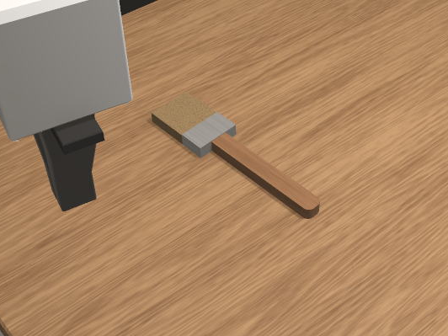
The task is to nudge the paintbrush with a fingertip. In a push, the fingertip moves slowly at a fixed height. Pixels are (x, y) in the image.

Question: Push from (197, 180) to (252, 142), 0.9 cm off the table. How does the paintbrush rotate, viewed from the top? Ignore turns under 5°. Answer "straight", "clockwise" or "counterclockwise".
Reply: counterclockwise
